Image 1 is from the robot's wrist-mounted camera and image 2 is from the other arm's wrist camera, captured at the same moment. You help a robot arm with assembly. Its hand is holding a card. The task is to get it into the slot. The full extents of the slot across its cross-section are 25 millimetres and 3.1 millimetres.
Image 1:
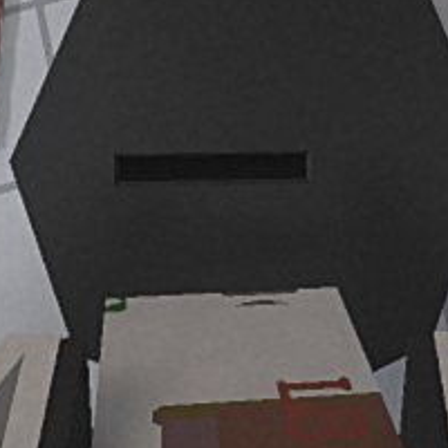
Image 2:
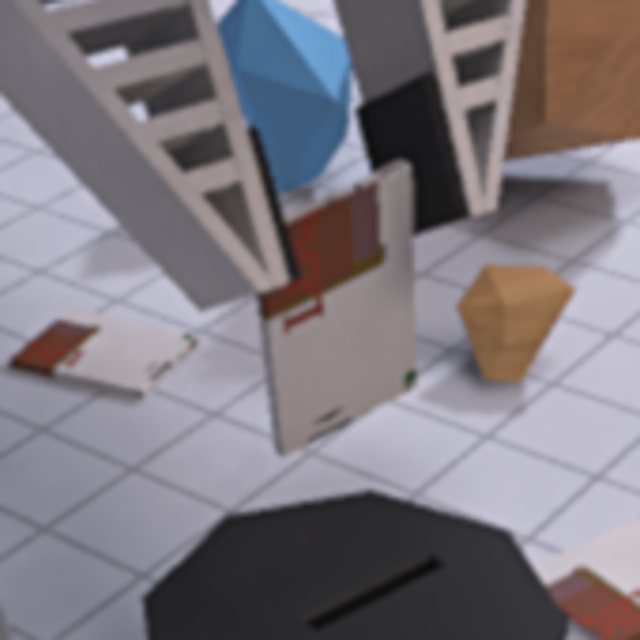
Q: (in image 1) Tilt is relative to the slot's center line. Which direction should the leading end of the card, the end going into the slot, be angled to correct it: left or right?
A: right
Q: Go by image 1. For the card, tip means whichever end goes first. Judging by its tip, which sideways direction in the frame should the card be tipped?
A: Right
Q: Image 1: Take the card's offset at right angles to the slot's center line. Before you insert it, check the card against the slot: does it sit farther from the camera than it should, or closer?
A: Farther
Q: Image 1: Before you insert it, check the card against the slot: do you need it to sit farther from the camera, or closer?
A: Closer
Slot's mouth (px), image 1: (213, 168)
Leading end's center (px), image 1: (222, 303)
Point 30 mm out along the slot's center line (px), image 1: (206, 262)
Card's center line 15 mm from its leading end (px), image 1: (234, 379)
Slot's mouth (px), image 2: (374, 591)
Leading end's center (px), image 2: (347, 419)
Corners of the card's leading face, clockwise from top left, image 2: (274, 452), (407, 382), (417, 388), (283, 459)
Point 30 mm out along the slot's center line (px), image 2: (378, 414)
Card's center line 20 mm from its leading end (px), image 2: (337, 287)
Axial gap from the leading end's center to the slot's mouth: 27.6 mm
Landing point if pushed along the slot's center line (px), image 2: (346, 580)
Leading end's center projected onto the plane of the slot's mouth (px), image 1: (225, 208)
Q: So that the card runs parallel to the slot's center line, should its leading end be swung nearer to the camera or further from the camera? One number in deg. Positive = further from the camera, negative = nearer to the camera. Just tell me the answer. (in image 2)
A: -3.0
